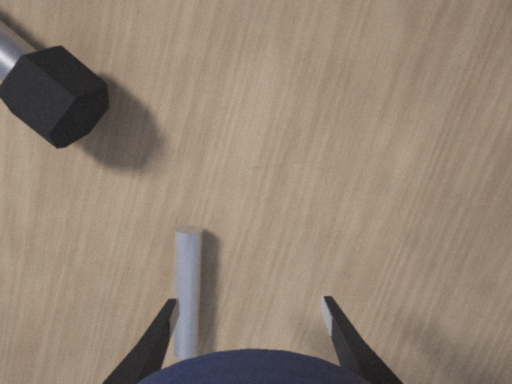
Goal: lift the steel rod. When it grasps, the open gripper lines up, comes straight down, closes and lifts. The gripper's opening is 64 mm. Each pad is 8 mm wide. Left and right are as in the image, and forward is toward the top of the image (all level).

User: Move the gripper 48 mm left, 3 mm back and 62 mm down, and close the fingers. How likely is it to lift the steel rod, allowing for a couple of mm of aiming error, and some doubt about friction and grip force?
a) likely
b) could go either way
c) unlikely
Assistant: a

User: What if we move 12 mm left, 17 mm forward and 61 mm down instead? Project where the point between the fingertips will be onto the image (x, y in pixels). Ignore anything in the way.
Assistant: (229, 228)

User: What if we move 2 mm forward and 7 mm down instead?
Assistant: (250, 292)

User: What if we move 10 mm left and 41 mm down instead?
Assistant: (231, 266)

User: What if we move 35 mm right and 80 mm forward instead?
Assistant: (336, 123)
